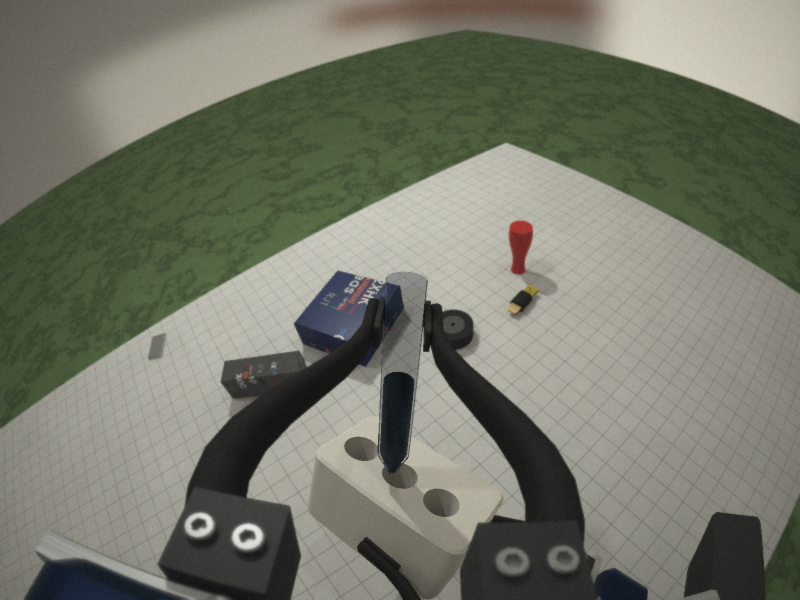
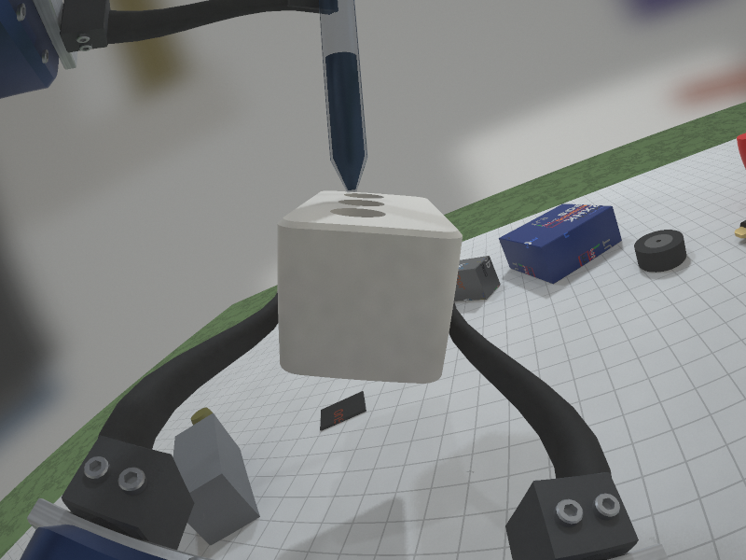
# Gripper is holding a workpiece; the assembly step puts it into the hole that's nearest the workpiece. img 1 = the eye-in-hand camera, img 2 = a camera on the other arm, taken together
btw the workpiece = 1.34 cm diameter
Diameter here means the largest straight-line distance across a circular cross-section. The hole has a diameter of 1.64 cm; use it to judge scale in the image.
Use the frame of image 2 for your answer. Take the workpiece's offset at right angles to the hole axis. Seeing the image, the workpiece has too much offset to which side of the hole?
The left

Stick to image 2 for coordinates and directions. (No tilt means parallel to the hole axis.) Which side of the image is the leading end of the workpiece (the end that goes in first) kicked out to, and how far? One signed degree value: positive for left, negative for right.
-8°

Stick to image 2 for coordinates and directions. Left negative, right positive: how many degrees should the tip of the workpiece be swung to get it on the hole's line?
-8°

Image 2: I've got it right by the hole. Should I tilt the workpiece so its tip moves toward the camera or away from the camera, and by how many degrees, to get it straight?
Tip away from the camera, 6°

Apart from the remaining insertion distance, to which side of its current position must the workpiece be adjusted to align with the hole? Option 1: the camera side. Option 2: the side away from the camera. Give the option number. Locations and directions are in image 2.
1

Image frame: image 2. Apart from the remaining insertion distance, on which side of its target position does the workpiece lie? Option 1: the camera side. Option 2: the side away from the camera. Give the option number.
2
